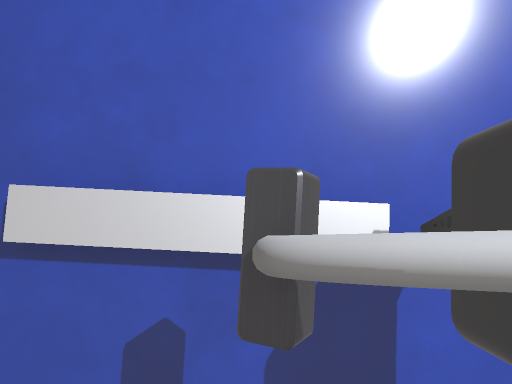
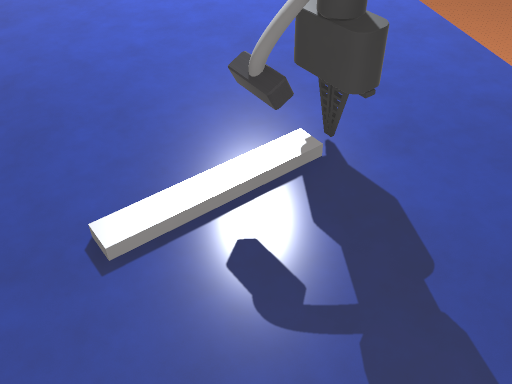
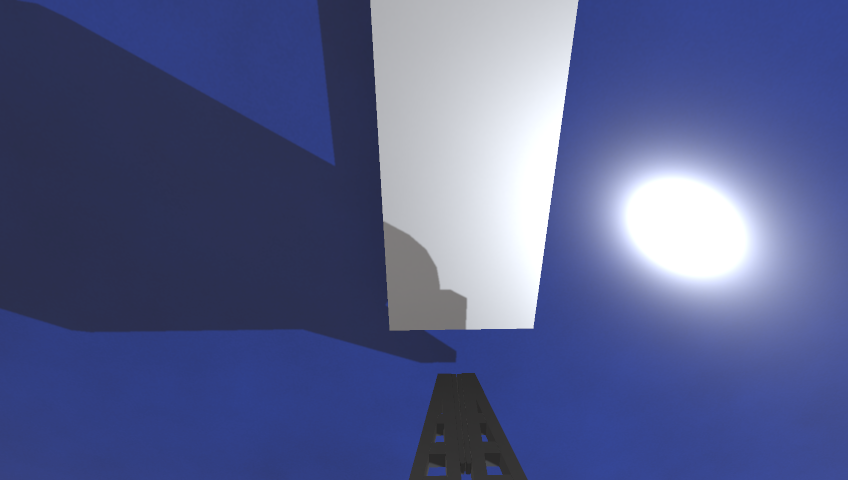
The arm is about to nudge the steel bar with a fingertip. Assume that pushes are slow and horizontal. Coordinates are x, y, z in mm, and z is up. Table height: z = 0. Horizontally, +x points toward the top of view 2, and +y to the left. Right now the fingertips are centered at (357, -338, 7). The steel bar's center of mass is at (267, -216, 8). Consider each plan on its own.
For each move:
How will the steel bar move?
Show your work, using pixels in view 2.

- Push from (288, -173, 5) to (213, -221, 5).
Center of mass: (216, 186)
Path: (175, 175) to (218, 227)
Looking along the push, its line passes 25 mm right of the center of mass.
Pushing on the right turns it counterclockwise.
Answer: It slides, and turns counterclockwise by about 30° (seen from above).

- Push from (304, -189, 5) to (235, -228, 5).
Center of mass: (216, 186)
Path: (192, 166) to (227, 210)
Looking along the push, its line passes 5 mm right of the center of mass.
Pushing on the right turns it counterclockwise.
Answer: It slides, and turns counterclockwise by about 20° (seen from above).
